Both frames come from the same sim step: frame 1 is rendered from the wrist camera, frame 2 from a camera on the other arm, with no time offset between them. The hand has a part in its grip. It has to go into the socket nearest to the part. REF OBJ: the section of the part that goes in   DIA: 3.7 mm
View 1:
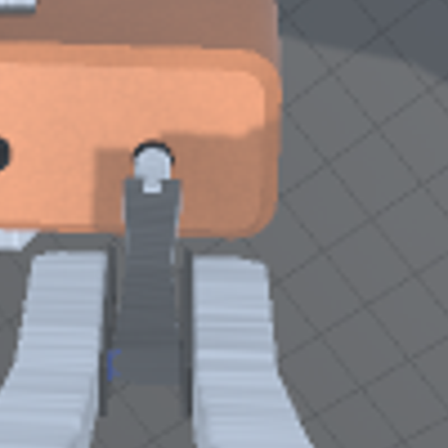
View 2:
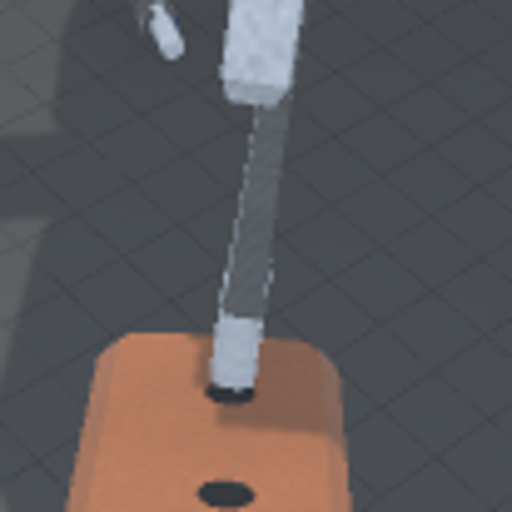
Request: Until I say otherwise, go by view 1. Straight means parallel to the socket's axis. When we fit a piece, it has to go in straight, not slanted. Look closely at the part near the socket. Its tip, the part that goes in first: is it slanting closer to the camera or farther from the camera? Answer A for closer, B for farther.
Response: A
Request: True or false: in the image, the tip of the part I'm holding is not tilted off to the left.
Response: False
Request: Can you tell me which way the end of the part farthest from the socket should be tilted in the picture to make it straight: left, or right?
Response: Left
